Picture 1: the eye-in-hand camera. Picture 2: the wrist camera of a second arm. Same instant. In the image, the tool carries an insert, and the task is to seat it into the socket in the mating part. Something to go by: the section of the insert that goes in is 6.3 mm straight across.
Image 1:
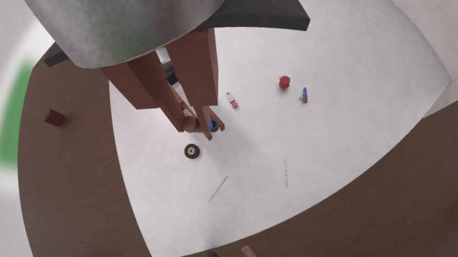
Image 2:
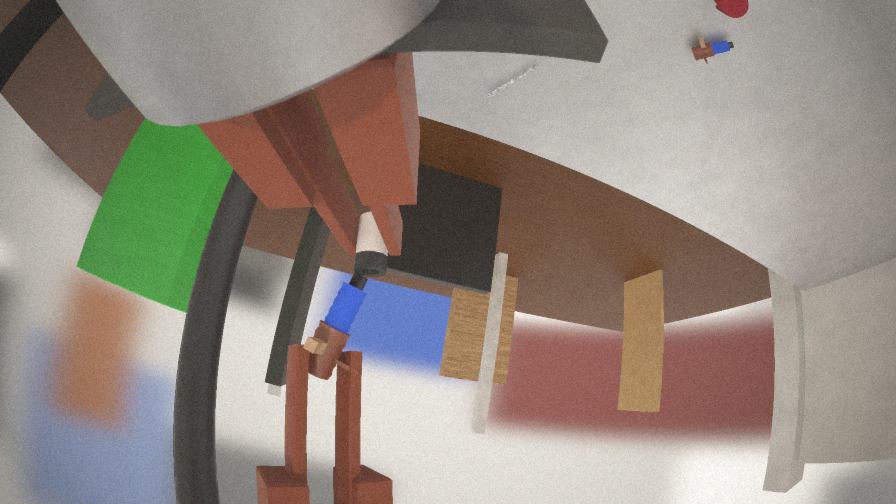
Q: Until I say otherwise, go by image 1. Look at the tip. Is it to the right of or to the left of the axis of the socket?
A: left

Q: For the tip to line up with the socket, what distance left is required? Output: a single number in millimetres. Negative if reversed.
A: -3

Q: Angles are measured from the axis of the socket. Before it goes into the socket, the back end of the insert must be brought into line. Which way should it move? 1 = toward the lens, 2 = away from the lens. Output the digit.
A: 2

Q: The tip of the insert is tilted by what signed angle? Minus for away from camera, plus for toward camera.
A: -15°

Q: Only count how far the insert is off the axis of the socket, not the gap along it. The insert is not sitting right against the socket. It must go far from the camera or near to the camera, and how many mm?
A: Far from the camera, by 2 mm.

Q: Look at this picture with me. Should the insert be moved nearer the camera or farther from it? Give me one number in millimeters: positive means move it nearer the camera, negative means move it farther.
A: -2 mm

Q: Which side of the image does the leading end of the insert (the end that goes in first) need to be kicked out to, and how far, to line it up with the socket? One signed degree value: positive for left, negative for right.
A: 21°

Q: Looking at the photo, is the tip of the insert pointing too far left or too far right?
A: It's pointing too far right.
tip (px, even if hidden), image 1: x=210, y=126
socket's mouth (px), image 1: x=212, y=124
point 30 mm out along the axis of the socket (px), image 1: x=209, y=110
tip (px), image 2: x=361, y=275
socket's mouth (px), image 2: x=370, y=271
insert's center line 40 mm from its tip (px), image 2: x=318, y=363
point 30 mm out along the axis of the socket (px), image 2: x=365, y=346
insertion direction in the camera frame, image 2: [0.00, -0.93, 0.37]
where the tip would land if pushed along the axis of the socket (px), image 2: x=361, y=272
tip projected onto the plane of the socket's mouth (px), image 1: x=210, y=126

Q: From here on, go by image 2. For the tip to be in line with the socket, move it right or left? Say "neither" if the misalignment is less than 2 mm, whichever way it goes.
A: right

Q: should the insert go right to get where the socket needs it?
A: yes

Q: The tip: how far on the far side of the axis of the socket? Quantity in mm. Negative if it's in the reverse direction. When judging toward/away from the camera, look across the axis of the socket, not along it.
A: +2
